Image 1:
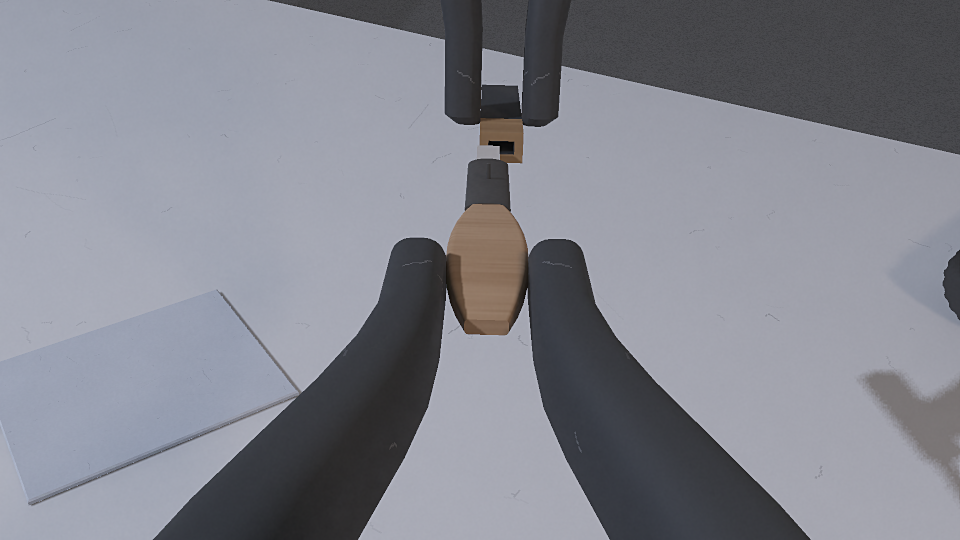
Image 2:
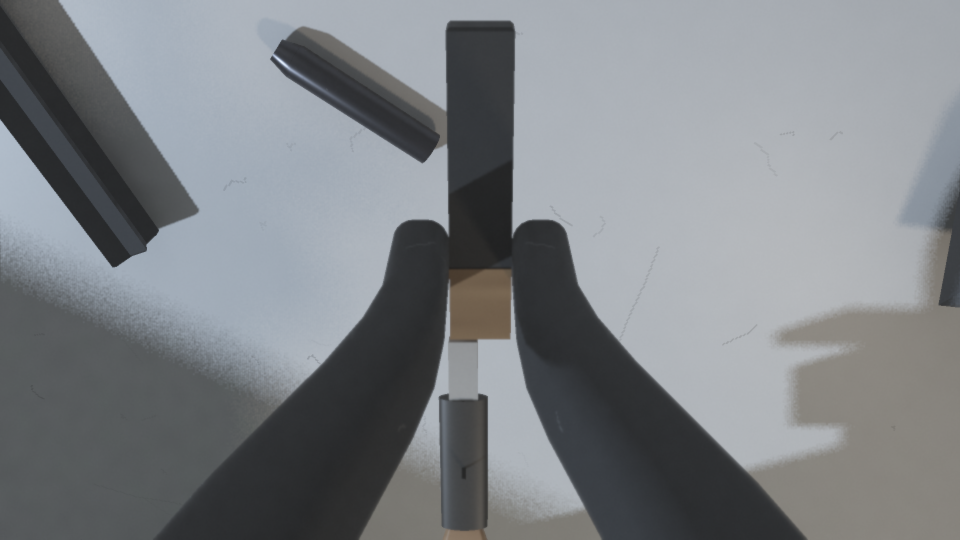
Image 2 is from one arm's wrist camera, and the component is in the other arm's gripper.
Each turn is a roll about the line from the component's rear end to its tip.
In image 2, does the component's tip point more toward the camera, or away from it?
toward
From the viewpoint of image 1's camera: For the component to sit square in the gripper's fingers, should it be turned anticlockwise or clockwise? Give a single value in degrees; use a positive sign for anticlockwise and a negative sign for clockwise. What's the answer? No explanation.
1.1
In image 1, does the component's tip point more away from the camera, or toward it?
away
